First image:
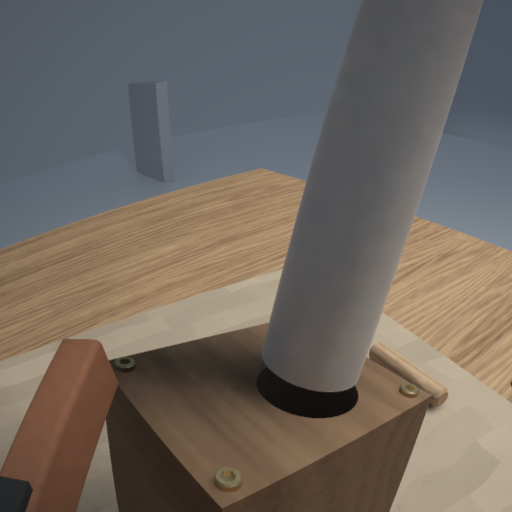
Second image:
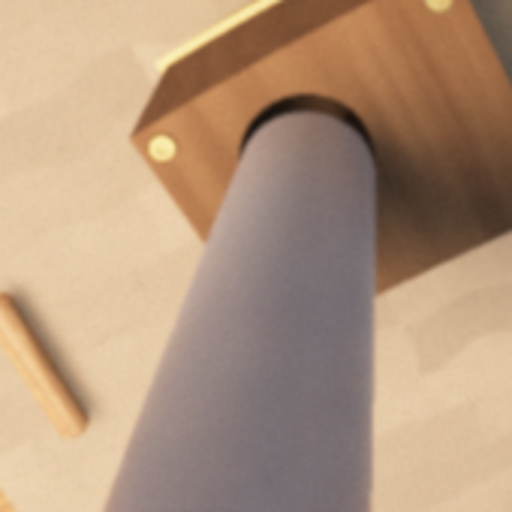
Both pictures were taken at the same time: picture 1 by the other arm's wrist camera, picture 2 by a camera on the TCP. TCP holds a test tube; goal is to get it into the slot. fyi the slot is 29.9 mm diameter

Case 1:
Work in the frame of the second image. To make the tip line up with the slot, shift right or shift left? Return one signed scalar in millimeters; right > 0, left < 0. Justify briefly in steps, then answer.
Tip at [307, 174], slot at [306, 158]
Gap along the axis ≈ 6.1 mm
Pushed straight in, it lands at [306, 165]
Its miss has a component of 0.8 px left
Scale that way ≈ 4.56 px/mm
Offset = 0.8 / 4.56 = 0.2 mm
Answer: 0.2
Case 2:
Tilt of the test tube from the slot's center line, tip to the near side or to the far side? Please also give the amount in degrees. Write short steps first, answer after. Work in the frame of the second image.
If it were straight, the test tube would be seen about 20° from end-on
It's seen about 20° from end-on
Its back end leans 20 - 20 = 0°
Answer: 0 deg
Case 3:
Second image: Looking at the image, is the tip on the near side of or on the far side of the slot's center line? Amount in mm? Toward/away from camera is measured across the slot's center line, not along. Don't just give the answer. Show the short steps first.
The second image: tip at [307, 174], slot at [306, 158]
The first image: tip at [310, 366], slot at [307, 387]
Let g be the gap along the axis, d the offset away from the second image's camera, and s the offset to the right in the second image
s ≈ -0.2 mm
In the second image it looks 3.6 mm out along the axis: 0.33 g + 0.95 d = 3.6
In the first image it looks 6.0 mm out along the axis: 0.85 g + 0.49 d - 0.22 s = 6.0
Solving: g = 6.0 mm, d = 1.7 mm
Answer: 1.7 mm to the far side
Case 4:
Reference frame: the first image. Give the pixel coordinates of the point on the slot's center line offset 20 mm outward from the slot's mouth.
[319, 325]
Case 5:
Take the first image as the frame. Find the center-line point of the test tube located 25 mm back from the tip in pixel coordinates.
[334, 286]
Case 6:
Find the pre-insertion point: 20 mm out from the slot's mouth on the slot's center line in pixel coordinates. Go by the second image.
[309, 190]
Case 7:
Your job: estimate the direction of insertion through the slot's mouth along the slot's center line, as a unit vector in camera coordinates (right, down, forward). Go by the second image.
[0.02, -0.64, 0.76]
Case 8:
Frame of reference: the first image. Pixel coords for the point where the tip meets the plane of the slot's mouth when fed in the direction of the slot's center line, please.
[306, 383]
